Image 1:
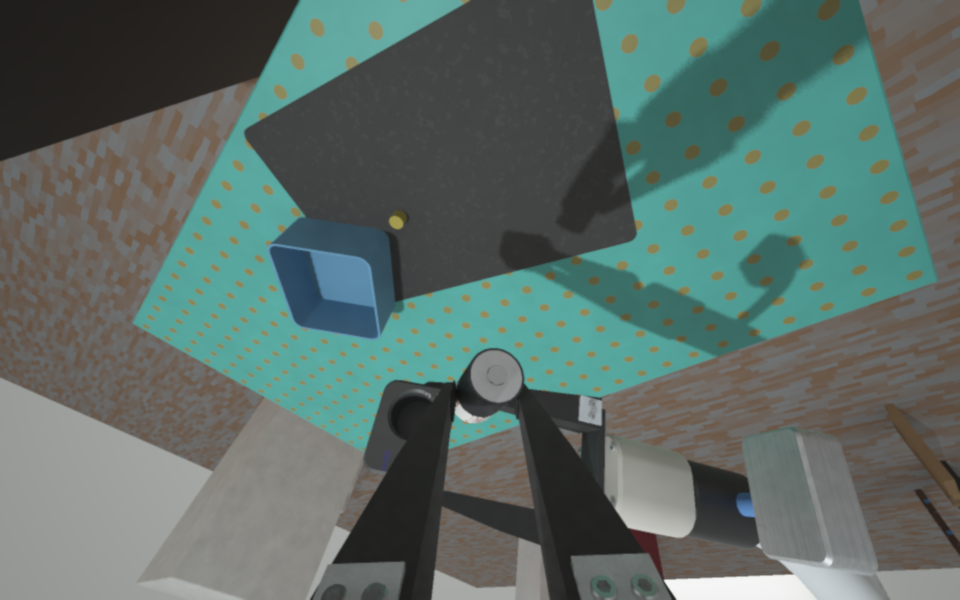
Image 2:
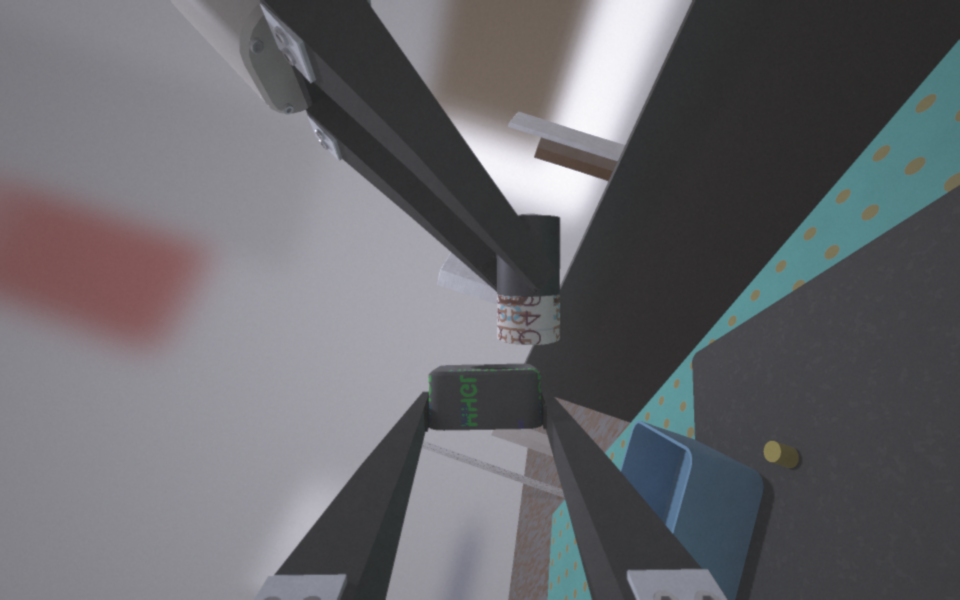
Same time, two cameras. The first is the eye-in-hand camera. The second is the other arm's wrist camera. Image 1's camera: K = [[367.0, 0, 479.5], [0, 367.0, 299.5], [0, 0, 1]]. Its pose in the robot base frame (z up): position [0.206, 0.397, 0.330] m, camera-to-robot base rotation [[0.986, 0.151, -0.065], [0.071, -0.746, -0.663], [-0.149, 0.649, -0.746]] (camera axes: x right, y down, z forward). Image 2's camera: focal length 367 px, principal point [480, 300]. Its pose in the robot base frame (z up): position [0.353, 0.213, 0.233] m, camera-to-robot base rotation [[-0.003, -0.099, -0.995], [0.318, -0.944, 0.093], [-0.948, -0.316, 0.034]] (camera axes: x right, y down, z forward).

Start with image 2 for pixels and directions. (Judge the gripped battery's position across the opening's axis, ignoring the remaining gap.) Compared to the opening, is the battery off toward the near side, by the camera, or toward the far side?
Toward the near side, 33.0 mm.
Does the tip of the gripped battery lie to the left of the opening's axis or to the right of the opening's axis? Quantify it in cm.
1.38 cm right
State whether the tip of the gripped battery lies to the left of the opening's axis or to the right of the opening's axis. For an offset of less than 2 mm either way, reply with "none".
right
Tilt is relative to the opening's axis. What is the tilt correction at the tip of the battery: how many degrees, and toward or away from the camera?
12° toward the camera
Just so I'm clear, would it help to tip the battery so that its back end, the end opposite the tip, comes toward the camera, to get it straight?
No
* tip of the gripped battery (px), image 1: [473, 399]
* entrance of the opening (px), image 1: [412, 414]
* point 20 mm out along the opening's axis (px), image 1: [407, 406]
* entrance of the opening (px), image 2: [499, 366]
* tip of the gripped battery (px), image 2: [528, 338]
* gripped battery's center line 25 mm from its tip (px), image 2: [528, 279]
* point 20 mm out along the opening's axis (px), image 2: [498, 327]
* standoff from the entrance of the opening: 1.44 cm
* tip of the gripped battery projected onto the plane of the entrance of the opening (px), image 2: [529, 372]
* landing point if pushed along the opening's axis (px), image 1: [473, 405]
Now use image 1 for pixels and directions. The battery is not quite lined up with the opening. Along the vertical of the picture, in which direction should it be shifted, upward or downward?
Downward
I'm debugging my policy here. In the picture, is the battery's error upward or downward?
Upward
